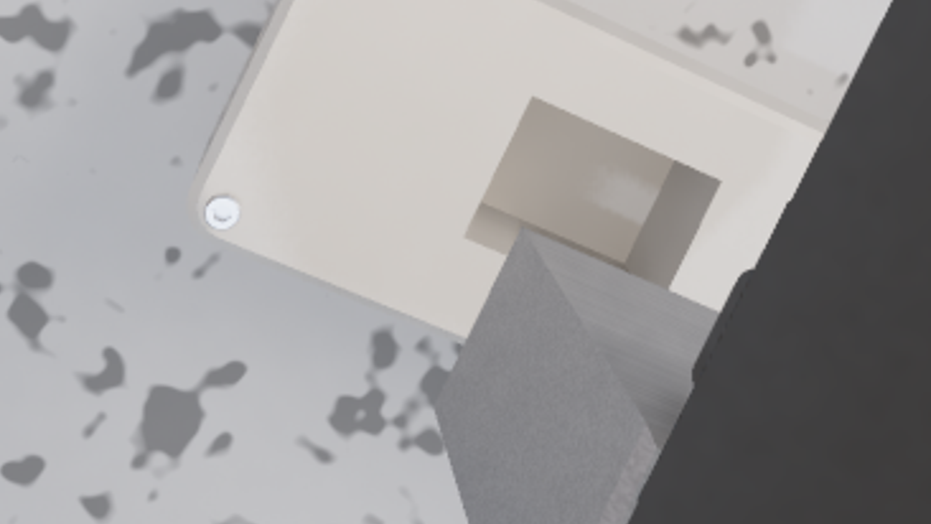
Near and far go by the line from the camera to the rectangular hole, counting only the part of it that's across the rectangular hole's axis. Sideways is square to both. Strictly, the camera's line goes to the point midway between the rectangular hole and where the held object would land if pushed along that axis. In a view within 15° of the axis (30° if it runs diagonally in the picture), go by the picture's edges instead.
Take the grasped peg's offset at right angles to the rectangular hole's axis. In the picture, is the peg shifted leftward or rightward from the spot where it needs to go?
It's shifted leftward.

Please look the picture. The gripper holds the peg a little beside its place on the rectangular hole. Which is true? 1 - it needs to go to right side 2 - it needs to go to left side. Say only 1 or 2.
1

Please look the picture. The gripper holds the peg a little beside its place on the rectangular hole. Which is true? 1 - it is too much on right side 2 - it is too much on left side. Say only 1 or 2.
2

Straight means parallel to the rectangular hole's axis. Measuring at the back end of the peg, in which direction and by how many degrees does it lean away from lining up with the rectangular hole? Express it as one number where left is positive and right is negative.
-4°

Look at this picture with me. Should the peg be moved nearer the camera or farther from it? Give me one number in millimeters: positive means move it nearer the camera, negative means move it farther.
+1.3 mm

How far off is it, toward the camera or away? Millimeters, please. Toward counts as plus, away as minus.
-1.3 mm
